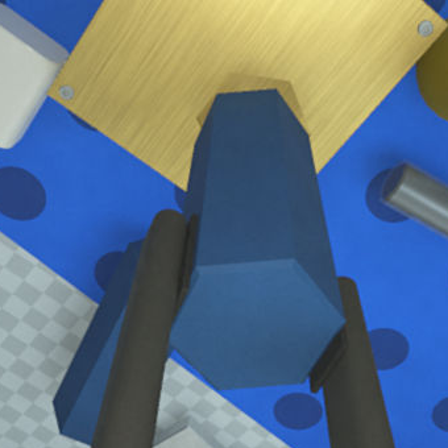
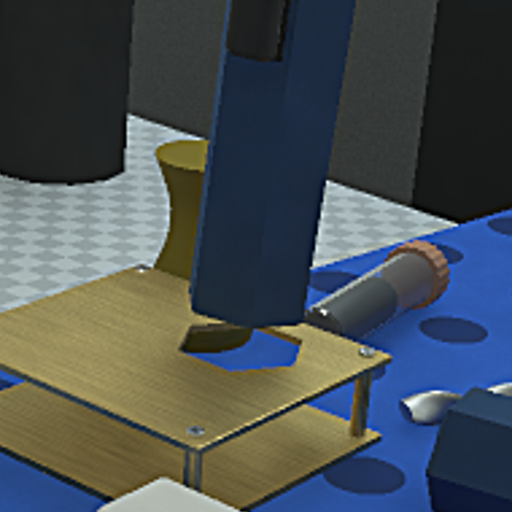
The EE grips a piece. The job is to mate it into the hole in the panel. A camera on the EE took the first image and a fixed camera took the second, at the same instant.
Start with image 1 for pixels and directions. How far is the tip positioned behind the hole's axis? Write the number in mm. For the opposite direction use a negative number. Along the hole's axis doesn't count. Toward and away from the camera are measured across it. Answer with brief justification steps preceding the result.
Image 1: tip at (251, 137), hole at (253, 126)
Image 2: tip at (244, 310), hole at (241, 345)
Let g be the gap along the axis, d the offset away from image 1's camera, and s the offset to the right in image 1
s ≈ -0.1 mm
In image 1 it looks 3.7 mm out along the axis: 0.32 g + 0.95 d = 3.7
In image 2 it looks 10.3 mm out along the axis: 0.92 g - 0.07 d + 0.38 s = 10.3
Solving: g = 11.2 mm, d = 0.1 mm
Answer: 0.1
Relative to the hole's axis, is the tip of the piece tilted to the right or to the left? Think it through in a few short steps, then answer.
Tip at (251, 137)
50 mm back along its center line: (252, 212)
If it were straight, that would be at (238, 201)
The difference has a component of 15.7 px to the right
At about 3.8 px/mm, that's 15.7 / 3.8 = 4.1 mm
Its tail end leans asin(4.1 / 50) = 5° that way, so its tip points to the left
Answer: left
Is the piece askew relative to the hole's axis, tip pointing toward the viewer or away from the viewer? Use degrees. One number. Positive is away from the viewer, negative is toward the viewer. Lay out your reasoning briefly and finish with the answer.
If it were straight, the piece would be seen about 20° from end-on
It's seen about 23° from end-on
Its tail end leans 23 - 20 = 3° away from the viewer, so its tip points toward the viewer
Answer: -3
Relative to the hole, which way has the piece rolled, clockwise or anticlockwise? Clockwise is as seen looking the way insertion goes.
anticlockwise
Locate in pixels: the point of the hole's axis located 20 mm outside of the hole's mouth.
(249, 146)
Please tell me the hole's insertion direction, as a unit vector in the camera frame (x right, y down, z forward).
[0.04, -0.49, 0.87]
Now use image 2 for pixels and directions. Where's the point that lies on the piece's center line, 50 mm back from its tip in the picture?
(269, 140)
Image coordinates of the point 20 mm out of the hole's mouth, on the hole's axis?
(246, 281)
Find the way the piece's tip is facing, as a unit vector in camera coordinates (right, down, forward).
[-0.13, 0.88, 0.45]
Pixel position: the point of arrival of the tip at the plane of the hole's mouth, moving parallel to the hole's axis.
(241, 345)
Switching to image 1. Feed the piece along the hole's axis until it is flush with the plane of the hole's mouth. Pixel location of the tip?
(253, 127)
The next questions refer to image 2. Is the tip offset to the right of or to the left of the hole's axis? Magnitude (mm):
right, 0.2 mm
